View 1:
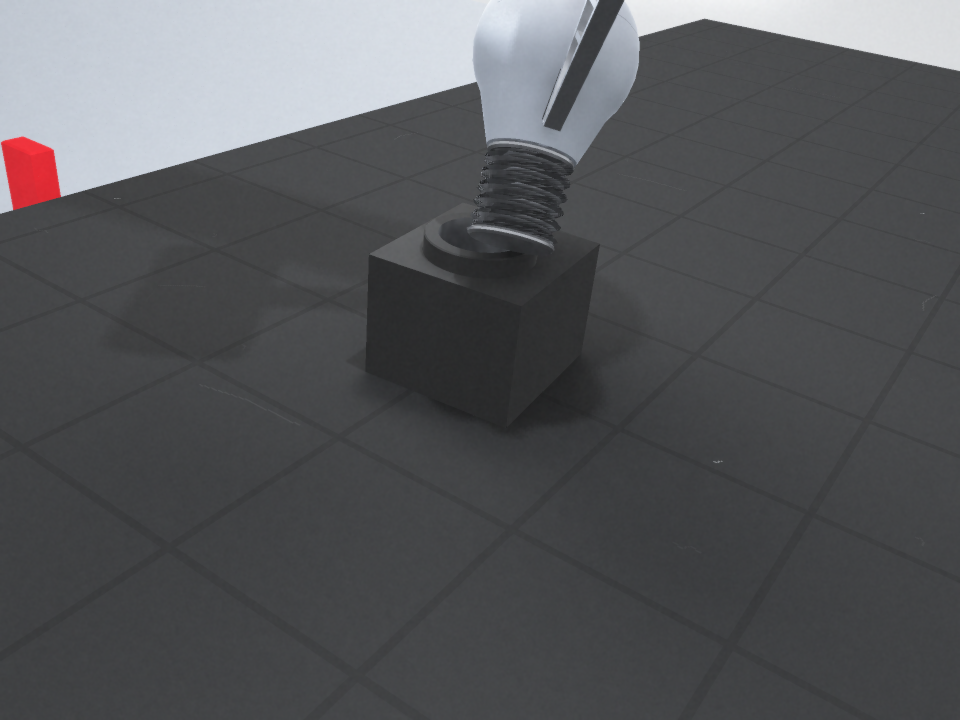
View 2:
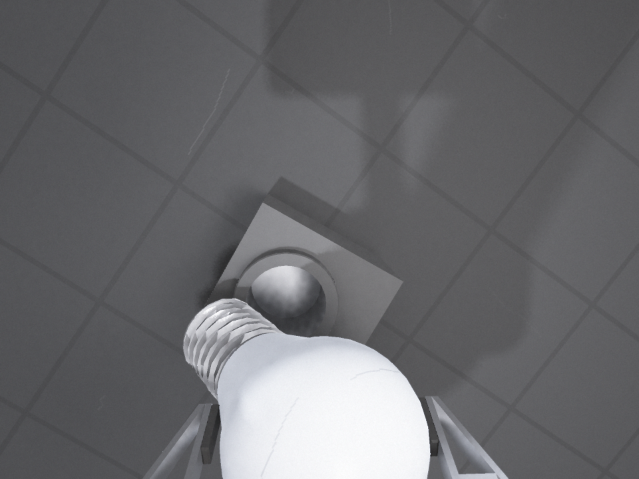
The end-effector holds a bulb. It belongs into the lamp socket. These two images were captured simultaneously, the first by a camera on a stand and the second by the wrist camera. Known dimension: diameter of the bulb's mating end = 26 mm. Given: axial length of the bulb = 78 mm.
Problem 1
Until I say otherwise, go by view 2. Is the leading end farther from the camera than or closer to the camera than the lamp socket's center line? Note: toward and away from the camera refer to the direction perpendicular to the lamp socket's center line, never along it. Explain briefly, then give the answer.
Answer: View 2: leading end at (220, 334), lamp socket at (286, 305)
View 1: leading end at (509, 243), lamp socket at (481, 234)
Let g be the gap along the axis, d the offset away from view 2's camera, and s the offset to the right in view 2
s ≈ -18.7 mm
In view 2 it looks 9.0 mm out along the axis: 0.29 g + 0.94 d + 0.19 s = 9.0
In view 1 it looks -1.9 mm out along the axis: 0.92 g - 0.06 d + 0.39 s = -1.9
Solving: g = 6.6 mm, d = 11.3 mm
Final answer: farther
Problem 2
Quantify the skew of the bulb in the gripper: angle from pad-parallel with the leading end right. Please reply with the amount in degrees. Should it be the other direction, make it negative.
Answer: -35
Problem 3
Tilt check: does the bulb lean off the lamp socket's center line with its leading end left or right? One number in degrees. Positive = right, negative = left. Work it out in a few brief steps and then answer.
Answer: Leading end at (220, 334)
50 mm back along its center line: (311, 427)
If it were straight, that would be at (189, 418)
The difference has a component of 123.3 px right
At about 4.46 px/mm, that's 123.3 / 4.46 = 27.6 mm
Its tail end leans asin(27.6 / 50) = 34° that way, so its leading end points left
Final answer: -34
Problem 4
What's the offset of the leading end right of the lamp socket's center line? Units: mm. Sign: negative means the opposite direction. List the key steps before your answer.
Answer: Leading end at (220, 334), lamp socket at (286, 305)
Gap along the axis ≈ 6.7 mm
Pushed straight in, it lands at (223, 327)
Its miss has a component of 57.4 px left
Scale that way ≈ 3.06 px/mm
Offset = 57.4 / 3.06 = 18.8 mm
Final answer: -18.8
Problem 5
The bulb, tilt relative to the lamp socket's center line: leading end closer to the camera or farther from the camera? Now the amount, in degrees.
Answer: closer, 3°
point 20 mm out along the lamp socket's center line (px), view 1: (488, 171)
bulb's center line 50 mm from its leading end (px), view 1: (551, 72)
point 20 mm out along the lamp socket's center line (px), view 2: (286, 325)
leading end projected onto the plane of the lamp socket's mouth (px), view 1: (507, 265)
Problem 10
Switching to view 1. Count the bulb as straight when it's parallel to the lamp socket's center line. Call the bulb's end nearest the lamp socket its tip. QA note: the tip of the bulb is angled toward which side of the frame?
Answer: Left
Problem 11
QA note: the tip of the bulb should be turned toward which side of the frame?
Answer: Right
